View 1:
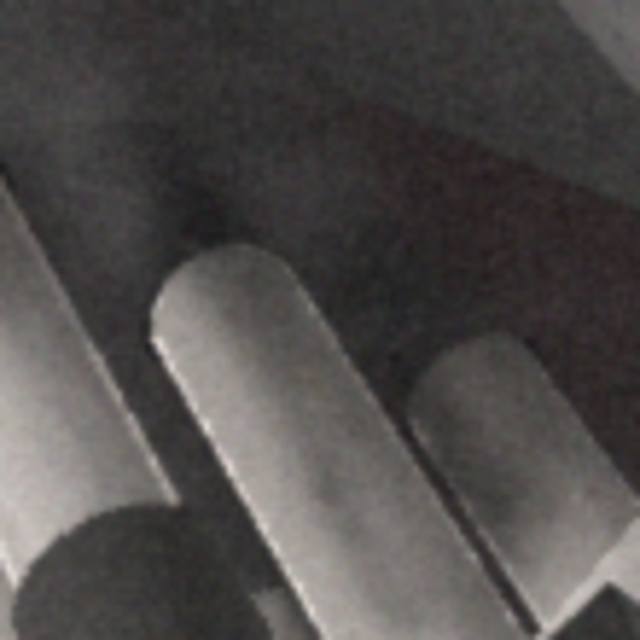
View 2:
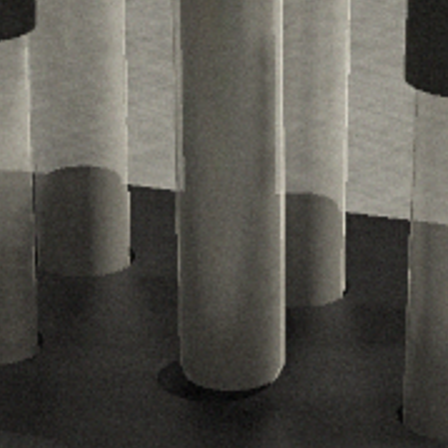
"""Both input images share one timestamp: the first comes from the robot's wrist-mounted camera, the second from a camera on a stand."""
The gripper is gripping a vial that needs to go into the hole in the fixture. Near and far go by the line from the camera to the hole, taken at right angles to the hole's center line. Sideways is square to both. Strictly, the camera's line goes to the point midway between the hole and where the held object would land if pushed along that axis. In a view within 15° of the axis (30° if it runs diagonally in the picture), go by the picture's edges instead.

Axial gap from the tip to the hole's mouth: 1.5 mm
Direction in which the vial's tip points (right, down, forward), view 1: [-0.33, -0.60, 0.73]
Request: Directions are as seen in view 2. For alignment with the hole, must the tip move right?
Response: No
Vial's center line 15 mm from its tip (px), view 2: [229, 195]
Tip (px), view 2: [232, 371]
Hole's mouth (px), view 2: [214, 377]
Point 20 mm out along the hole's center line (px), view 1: [371, 558]
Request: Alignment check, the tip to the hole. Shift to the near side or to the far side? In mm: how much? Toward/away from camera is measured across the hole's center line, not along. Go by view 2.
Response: 2.1 mm to the far side
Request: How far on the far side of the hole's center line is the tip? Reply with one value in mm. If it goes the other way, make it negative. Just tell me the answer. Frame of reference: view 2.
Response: -2.1
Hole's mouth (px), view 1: [221, 311]
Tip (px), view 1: [218, 298]
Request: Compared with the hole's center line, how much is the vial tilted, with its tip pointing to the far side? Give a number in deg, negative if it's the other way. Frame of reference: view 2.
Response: -1
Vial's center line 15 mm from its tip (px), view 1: [332, 486]
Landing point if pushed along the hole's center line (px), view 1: [207, 281]
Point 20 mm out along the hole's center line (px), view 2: [213, 146]
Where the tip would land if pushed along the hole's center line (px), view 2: [232, 388]
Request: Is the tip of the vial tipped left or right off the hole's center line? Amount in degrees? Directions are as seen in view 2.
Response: 1 deg right
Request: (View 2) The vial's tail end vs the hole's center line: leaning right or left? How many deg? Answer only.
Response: 1 deg left
